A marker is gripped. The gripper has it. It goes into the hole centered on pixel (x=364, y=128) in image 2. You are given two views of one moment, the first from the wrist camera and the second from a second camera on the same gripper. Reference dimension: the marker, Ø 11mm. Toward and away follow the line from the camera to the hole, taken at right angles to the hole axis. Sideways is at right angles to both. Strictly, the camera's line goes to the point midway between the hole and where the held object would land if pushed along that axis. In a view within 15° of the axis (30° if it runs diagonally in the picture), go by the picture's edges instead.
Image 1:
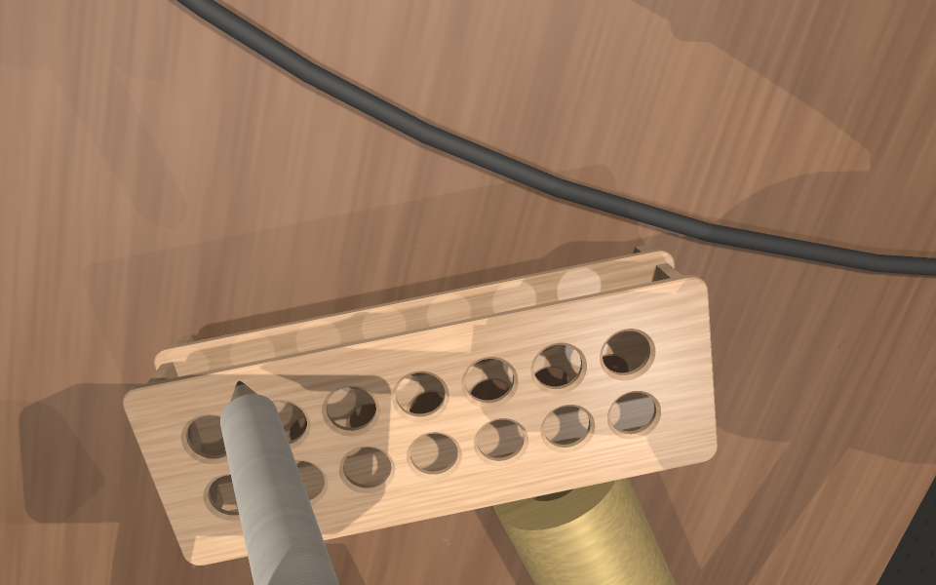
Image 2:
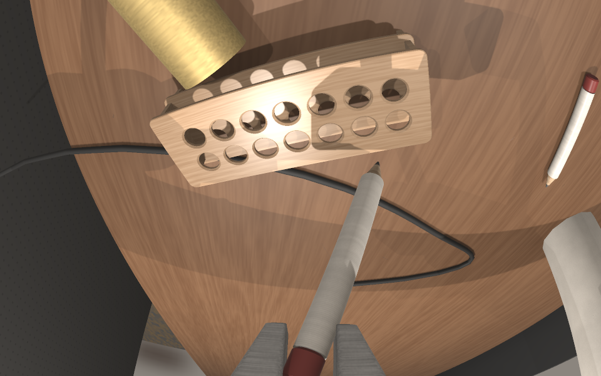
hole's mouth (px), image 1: [281, 425]
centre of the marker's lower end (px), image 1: [239, 383]
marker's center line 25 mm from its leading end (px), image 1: [257, 445]
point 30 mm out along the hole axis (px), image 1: [256, 504]
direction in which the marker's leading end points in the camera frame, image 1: [-0.41, -0.36, 0.84]
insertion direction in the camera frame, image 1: [-0.09, -0.34, 0.94]
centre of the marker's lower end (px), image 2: [378, 162]
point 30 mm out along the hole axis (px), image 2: [372, 170]
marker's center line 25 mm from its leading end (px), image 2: [367, 196]
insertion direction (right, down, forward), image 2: [0.05, -0.72, 0.69]
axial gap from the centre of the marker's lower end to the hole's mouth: 8 mm
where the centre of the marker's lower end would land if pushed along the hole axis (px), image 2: [375, 152]
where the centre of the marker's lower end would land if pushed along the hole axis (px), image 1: [246, 367]
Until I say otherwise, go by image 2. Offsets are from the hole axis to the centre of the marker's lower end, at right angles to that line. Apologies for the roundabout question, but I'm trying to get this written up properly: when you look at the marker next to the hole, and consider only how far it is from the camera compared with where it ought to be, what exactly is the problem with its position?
It's too far from the camera
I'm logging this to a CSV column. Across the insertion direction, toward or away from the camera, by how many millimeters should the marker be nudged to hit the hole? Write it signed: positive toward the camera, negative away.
16
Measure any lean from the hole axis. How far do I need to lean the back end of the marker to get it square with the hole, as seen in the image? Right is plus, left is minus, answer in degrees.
18°
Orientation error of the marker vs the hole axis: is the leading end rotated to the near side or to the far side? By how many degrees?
far side, 7 degrees
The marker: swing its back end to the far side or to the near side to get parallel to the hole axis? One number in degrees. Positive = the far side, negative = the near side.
+7
